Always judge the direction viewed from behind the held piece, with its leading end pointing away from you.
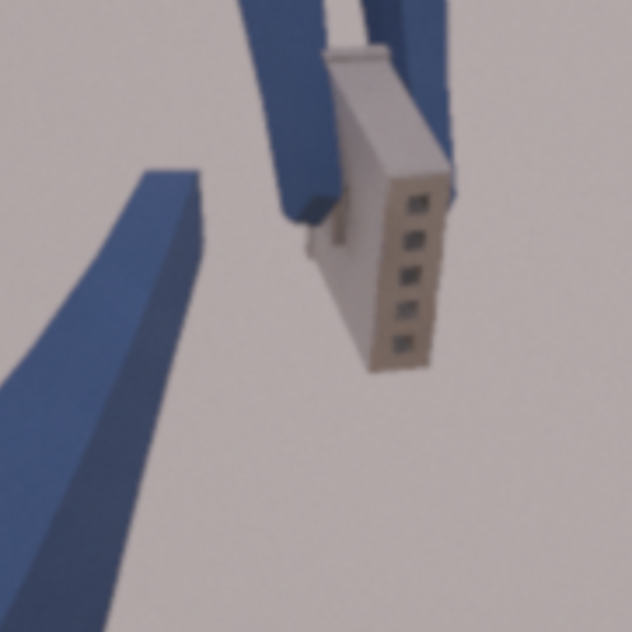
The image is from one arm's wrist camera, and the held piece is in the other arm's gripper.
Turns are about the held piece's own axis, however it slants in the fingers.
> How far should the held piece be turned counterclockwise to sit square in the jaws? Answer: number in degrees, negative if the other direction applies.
13
